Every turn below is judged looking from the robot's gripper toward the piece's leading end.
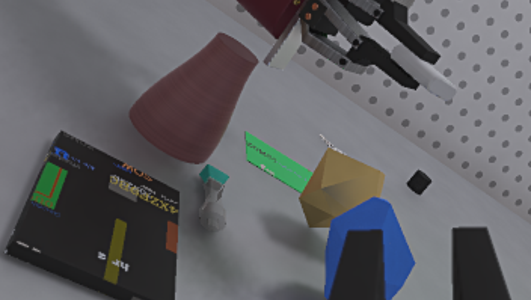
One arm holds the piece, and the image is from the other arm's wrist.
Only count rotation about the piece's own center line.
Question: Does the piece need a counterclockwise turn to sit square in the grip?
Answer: No
